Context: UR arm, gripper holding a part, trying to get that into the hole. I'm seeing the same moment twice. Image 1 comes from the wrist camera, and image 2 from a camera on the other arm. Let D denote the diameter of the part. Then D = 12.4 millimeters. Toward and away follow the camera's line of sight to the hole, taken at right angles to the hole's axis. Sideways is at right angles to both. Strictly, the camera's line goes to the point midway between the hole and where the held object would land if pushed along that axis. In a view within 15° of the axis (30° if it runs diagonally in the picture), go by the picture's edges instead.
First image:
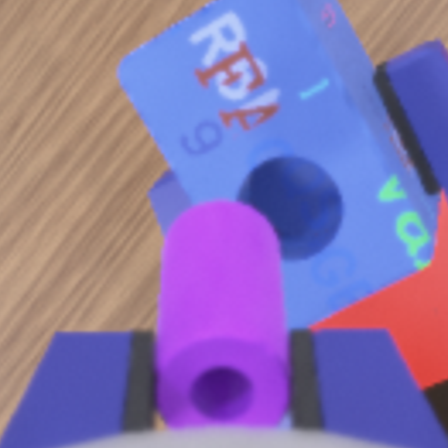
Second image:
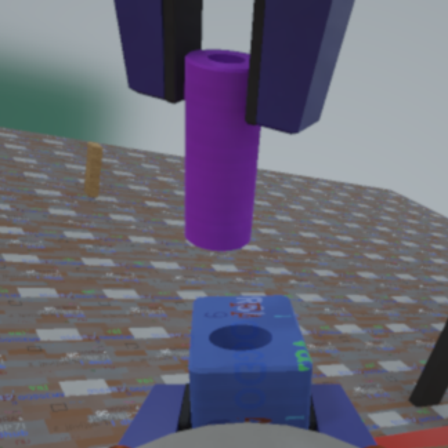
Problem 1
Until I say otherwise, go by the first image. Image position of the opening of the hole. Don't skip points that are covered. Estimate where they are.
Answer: [289, 209]
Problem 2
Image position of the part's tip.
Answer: [221, 254]
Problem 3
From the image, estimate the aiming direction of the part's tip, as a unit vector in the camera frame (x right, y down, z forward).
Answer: [-0.02, -0.53, 0.85]
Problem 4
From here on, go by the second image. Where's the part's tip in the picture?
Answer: [217, 234]
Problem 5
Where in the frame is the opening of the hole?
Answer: [240, 337]
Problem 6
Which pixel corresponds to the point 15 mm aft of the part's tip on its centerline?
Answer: [221, 151]
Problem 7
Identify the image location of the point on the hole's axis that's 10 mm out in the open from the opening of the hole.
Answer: [240, 288]
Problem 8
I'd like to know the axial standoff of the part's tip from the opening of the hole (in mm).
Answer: 19.6
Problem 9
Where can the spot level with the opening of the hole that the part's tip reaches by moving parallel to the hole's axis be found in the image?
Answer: [220, 332]
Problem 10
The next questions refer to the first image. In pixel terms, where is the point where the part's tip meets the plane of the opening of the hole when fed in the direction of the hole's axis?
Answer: [250, 207]
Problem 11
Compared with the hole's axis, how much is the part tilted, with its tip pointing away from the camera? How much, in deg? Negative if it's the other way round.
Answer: -3
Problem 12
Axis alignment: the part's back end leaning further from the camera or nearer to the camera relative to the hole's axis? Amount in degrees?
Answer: 3° further
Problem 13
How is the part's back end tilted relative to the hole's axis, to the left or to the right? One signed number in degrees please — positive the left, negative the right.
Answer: -13
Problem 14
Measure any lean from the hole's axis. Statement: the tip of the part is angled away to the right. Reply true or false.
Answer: false
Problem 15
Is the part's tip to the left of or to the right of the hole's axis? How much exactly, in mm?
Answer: 4.2 mm left
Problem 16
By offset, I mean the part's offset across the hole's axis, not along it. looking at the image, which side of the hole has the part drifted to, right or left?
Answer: left
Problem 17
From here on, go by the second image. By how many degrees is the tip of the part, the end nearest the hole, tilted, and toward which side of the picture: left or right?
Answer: 4° to the left
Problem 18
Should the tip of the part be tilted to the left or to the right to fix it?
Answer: The tip should be tilted to the right.
